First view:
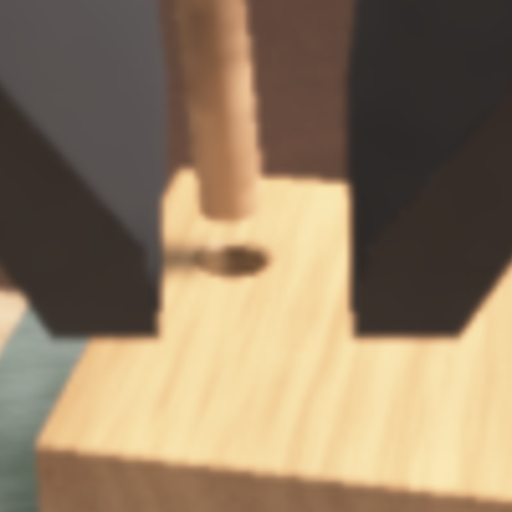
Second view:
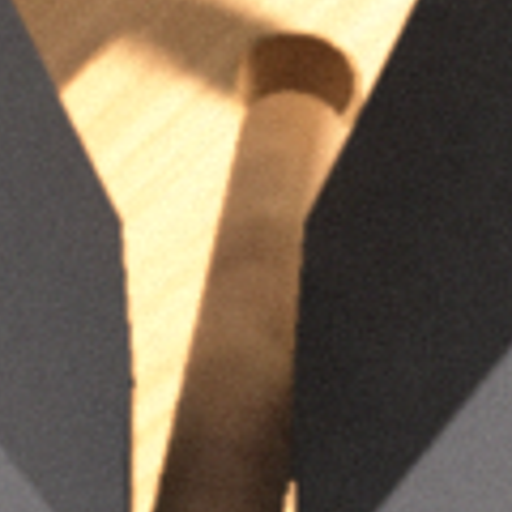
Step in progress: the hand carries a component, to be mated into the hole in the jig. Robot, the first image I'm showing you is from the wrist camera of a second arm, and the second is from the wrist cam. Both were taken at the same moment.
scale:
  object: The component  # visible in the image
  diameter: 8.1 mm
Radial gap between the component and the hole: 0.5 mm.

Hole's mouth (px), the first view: (233, 258)
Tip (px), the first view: (230, 206)
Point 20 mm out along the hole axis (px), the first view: (231, 118)
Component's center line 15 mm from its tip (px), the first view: (220, 102)
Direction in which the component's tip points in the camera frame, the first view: [0.08, 0.84, 0.53]
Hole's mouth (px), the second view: (295, 89)
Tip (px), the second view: (291, 140)
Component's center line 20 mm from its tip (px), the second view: (260, 300)
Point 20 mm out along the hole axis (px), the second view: (291, 240)
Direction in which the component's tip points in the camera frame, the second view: [0.13, -0.70, 0.70]
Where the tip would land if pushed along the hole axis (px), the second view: (293, 86)
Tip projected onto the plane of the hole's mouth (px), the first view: (230, 257)
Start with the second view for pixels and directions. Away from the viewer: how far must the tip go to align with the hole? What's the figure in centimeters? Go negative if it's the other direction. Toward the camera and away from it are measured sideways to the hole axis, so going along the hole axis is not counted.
+0.03
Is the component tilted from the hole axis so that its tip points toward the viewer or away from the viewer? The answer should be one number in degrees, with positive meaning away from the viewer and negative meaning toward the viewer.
0
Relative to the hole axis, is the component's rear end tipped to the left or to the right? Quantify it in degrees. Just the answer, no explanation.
5 degrees left
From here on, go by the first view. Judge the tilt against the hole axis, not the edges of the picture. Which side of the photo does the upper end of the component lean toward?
The left.
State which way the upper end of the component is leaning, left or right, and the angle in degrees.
Left, 4 degrees
